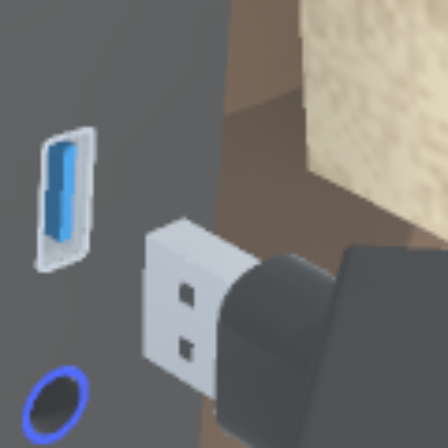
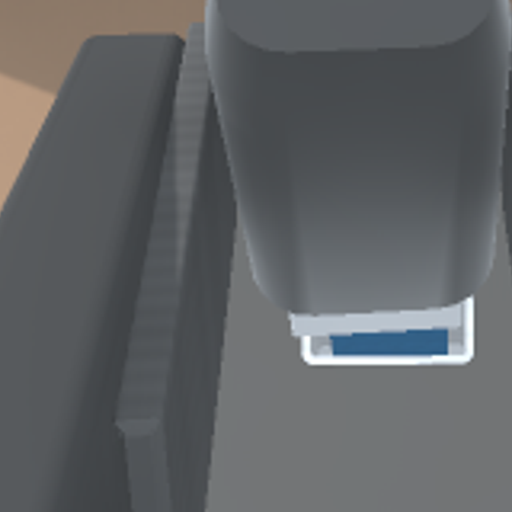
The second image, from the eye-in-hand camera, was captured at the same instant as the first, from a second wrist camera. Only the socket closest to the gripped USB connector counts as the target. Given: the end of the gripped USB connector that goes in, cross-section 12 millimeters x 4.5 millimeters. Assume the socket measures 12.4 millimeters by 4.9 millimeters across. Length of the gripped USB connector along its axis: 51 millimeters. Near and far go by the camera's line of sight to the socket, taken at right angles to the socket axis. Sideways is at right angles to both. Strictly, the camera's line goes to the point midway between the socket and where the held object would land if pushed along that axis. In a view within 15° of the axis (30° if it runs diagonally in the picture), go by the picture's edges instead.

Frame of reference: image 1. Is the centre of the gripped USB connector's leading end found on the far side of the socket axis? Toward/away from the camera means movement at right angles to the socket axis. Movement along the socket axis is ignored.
no

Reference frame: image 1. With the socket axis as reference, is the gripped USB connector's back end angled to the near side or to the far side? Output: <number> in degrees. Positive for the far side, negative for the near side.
0

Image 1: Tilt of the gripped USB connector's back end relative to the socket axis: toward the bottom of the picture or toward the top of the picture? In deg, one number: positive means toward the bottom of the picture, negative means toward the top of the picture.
0

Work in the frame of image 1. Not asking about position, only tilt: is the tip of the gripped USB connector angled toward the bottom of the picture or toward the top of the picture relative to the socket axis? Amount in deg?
0°

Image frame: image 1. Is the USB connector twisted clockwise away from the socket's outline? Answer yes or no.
No

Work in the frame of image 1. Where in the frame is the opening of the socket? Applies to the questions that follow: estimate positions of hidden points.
(65,199)

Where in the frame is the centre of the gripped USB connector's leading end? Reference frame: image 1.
(162,286)

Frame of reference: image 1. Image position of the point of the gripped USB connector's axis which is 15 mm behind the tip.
(282,357)

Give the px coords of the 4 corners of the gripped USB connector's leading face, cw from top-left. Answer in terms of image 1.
(143,233), (183,216), (180,338), (141,356)

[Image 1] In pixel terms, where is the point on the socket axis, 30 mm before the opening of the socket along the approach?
(291,329)

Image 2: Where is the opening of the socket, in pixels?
(388,327)

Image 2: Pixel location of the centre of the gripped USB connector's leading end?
(377,303)

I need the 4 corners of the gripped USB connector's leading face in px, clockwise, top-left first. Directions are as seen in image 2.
(291,278), (459,269), (462,328), (292,338)

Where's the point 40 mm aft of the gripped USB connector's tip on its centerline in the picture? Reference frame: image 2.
(362,63)

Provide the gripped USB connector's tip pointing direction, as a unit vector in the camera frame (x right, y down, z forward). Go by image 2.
[-0.13, 0.42, 0.90]

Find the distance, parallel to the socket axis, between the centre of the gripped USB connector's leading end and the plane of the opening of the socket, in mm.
18.5 mm

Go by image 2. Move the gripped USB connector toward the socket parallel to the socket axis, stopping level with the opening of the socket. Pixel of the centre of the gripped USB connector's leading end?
(381,379)

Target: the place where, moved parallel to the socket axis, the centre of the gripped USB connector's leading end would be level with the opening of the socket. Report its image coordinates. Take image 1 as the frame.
(28,207)
